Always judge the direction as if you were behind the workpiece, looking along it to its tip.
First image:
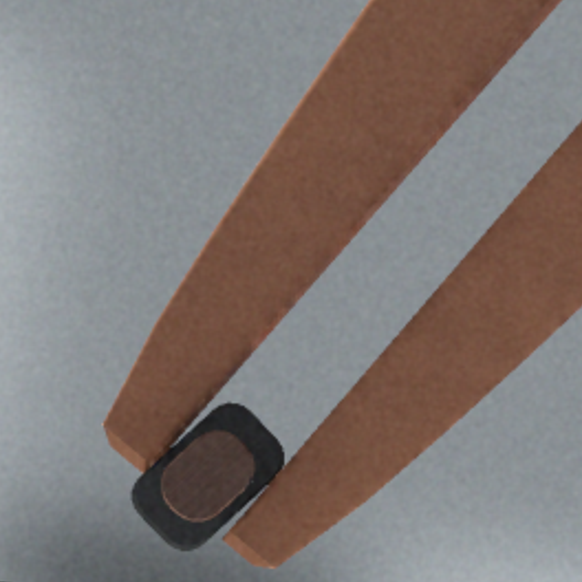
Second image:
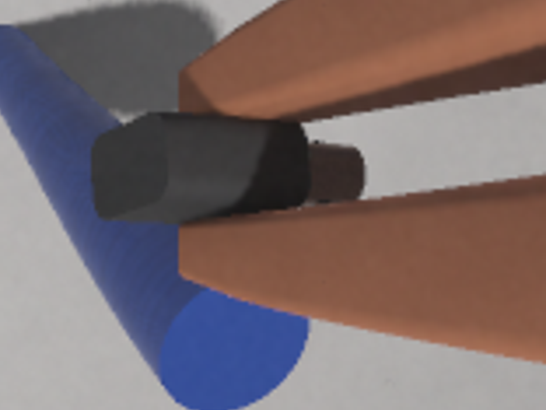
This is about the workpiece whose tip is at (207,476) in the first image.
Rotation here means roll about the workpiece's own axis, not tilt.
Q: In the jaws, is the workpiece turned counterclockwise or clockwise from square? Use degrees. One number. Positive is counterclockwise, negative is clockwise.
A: 6

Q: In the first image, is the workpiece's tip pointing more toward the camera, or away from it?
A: Toward
